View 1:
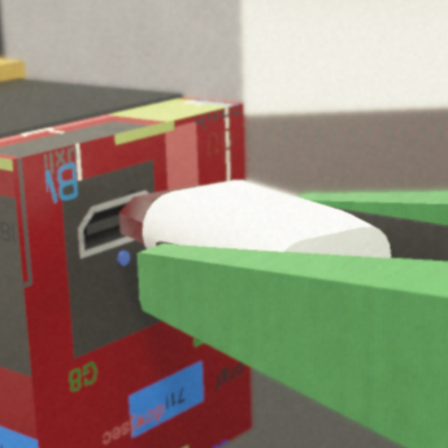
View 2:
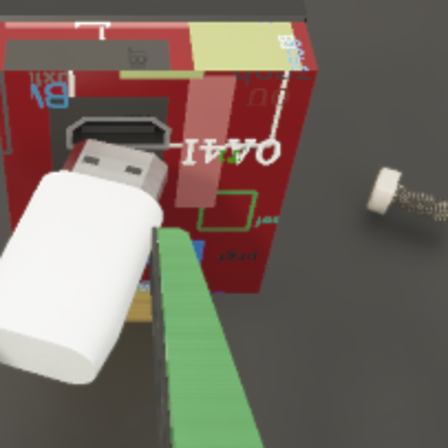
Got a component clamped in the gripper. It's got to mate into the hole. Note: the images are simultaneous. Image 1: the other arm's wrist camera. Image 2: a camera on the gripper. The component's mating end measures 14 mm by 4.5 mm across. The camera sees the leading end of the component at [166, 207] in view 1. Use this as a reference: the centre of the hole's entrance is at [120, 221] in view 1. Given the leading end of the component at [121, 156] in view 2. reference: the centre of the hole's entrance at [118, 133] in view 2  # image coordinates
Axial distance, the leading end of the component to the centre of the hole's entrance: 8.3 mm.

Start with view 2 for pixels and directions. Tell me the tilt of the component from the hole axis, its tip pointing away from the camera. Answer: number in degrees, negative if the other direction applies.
1
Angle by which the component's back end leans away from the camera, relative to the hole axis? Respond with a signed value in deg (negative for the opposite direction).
-1
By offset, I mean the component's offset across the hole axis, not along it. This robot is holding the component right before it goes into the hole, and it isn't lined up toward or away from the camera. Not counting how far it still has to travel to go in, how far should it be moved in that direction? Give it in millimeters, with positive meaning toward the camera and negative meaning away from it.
-3 mm
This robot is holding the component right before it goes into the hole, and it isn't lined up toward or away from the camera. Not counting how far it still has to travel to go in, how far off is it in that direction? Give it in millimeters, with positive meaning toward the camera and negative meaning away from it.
+3 mm
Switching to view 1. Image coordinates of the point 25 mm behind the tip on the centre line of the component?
[276, 248]
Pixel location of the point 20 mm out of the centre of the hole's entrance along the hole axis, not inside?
[236, 243]
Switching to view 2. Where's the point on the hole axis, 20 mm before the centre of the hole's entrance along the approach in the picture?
[121, 232]
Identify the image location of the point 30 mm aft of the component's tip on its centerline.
[47, 320]
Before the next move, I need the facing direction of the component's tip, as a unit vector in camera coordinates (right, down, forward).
[0.32, -0.73, 0.61]
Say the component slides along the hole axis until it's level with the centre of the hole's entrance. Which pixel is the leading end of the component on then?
[119, 117]
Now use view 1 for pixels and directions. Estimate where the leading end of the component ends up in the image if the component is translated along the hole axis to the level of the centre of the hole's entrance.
[119, 199]
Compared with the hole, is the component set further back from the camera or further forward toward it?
Further forward
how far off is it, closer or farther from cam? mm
closer, 1 mm
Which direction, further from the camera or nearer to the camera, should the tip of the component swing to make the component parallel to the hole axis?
Nearer
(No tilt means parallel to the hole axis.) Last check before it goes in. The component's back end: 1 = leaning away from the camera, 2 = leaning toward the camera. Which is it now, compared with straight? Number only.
2
